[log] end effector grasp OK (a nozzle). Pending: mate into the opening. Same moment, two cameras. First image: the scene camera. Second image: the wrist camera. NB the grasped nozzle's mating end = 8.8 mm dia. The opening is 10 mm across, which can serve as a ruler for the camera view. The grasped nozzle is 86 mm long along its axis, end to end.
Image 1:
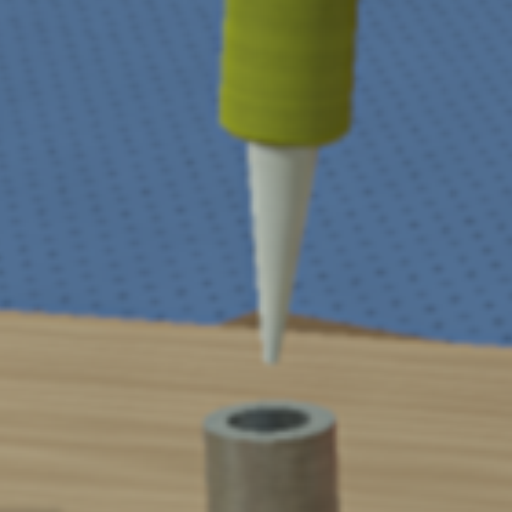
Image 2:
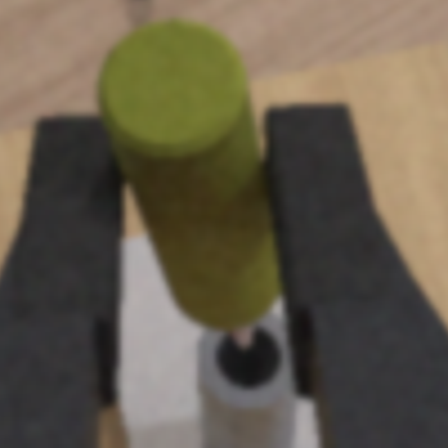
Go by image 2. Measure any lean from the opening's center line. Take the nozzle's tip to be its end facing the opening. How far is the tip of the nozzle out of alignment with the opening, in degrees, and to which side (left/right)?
5 degrees, right

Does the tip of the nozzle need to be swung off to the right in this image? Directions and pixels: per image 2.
No.

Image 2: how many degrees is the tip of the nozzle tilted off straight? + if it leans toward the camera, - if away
-3°

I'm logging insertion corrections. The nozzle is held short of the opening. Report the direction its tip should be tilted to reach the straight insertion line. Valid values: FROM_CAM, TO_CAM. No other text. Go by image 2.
TO_CAM
